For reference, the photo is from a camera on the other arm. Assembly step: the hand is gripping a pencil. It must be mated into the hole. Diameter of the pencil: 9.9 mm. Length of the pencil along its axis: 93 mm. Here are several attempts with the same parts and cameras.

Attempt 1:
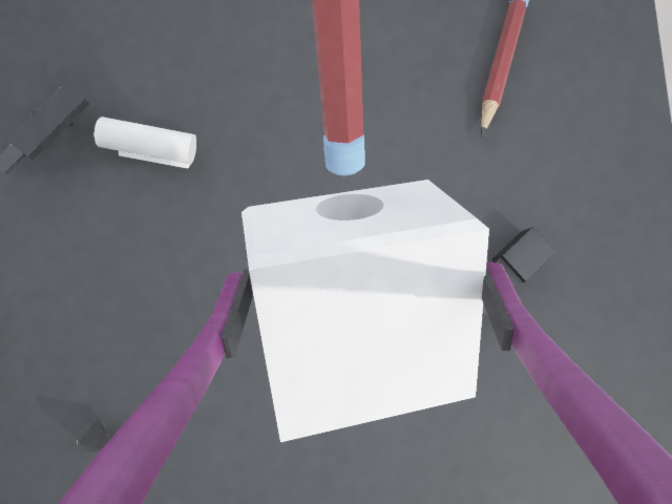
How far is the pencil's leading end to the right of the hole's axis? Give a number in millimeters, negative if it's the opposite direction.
-0.4
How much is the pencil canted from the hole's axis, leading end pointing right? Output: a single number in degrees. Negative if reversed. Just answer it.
0
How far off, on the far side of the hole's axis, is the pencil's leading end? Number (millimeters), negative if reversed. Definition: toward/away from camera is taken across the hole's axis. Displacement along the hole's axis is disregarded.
+5.2
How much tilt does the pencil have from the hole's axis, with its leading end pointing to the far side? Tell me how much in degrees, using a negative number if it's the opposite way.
+15
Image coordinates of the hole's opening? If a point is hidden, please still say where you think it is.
[349, 206]
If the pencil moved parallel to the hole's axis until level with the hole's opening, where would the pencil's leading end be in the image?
[347, 198]

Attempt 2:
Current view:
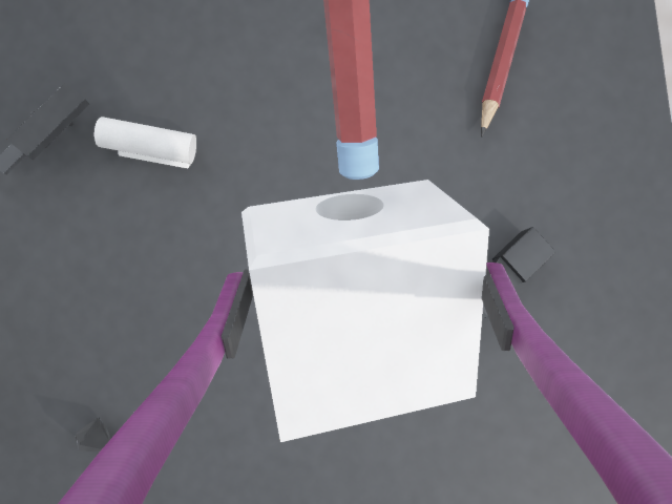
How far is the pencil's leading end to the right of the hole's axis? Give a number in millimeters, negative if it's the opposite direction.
+2.9
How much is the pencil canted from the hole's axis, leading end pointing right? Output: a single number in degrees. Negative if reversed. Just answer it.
+1
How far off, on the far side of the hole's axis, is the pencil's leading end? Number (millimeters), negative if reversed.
+3.4
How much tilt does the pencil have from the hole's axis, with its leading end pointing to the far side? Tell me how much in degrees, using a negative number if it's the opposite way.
+3
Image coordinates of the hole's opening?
[349, 206]
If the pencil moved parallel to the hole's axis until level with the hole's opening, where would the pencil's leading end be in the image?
[360, 200]

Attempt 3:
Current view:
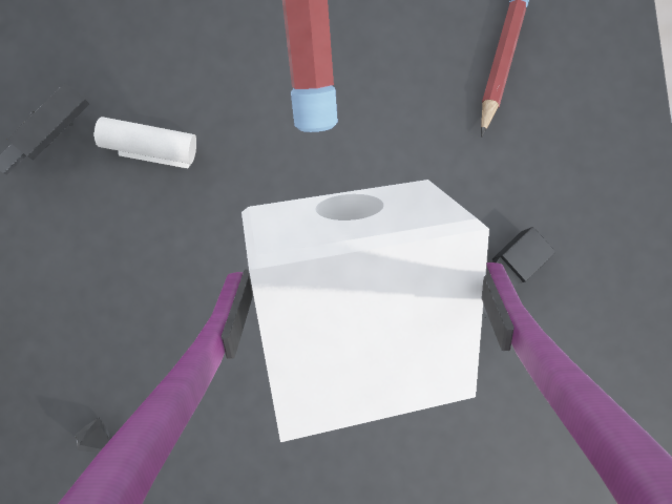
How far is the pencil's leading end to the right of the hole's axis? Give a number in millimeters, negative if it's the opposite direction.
-6.4
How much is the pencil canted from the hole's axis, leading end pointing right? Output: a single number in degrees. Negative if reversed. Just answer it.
0
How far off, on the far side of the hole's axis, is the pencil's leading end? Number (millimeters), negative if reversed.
-0.5
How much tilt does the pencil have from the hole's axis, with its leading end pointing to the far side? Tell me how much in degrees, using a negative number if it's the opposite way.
0
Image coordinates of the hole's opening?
[349, 206]
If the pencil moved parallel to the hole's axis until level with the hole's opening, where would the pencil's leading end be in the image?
[324, 209]

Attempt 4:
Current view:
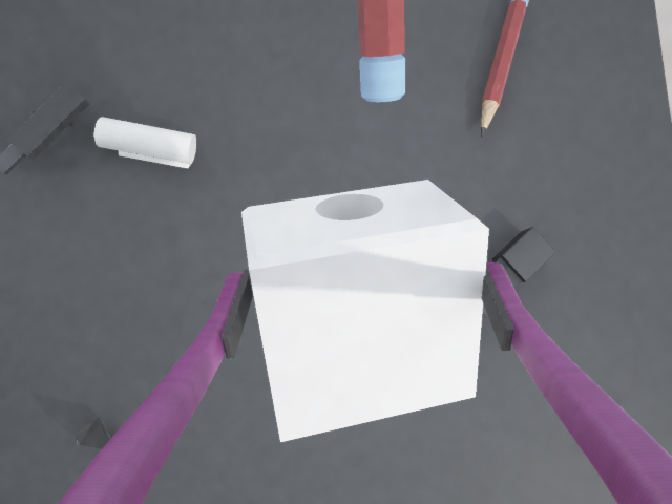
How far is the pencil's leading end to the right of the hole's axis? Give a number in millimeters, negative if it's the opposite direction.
+9.2
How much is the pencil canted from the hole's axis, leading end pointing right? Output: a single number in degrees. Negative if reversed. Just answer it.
0
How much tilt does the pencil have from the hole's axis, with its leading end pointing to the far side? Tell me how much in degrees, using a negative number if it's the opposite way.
0
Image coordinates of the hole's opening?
[349, 206]
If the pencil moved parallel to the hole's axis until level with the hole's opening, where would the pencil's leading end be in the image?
[386, 203]

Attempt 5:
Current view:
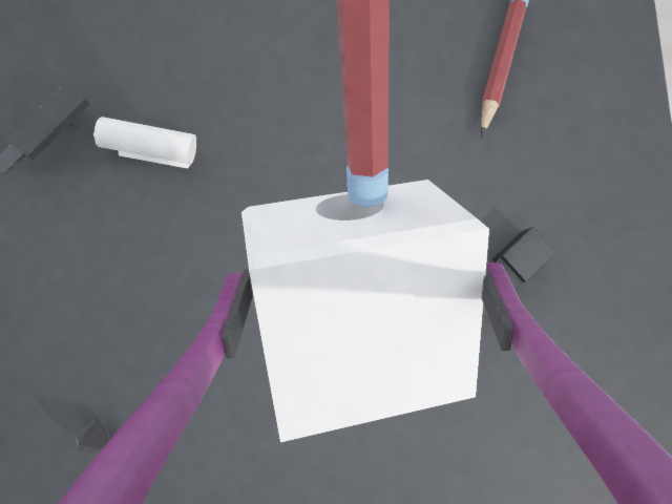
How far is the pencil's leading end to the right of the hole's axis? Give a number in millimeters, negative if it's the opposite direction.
+4.7
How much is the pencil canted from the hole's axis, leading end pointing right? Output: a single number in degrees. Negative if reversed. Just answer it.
-1
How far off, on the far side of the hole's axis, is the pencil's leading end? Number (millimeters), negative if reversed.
0.0
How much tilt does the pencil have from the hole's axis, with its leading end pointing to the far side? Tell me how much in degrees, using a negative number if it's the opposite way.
+17
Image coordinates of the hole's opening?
[349, 206]
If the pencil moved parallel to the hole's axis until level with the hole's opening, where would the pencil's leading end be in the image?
[368, 205]

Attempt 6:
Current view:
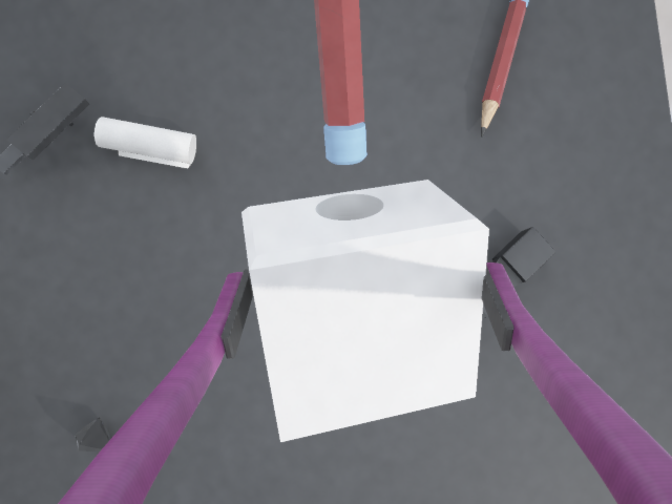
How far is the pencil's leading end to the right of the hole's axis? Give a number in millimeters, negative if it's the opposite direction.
+0.1
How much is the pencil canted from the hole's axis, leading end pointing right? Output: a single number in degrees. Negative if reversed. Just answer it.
0
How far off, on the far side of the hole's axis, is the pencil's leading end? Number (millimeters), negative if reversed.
+2.4
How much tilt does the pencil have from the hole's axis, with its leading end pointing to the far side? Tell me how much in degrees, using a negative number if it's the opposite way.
0
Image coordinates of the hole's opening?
[349, 206]
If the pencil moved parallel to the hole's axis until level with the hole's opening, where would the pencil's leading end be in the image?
[349, 202]

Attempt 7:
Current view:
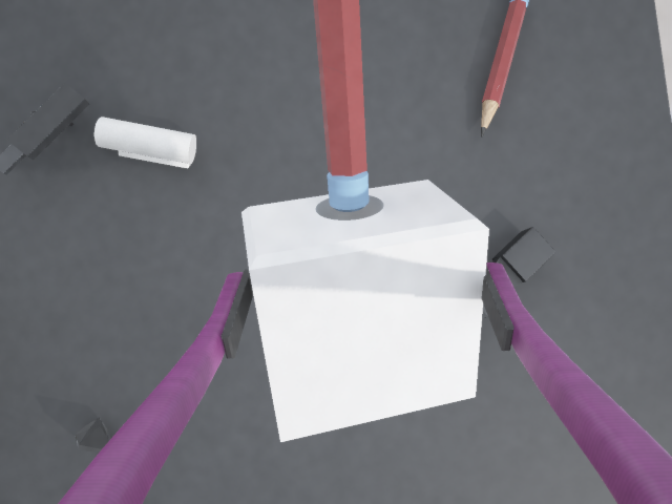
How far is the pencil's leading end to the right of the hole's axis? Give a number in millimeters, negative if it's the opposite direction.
0.0
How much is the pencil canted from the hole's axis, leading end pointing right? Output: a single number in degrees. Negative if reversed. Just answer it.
0
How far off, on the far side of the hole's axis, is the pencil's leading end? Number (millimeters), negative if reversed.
0.0
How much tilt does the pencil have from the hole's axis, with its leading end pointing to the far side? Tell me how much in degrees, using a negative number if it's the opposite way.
0
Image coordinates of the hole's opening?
[349, 206]
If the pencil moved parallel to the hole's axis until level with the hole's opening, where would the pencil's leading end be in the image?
[349, 206]
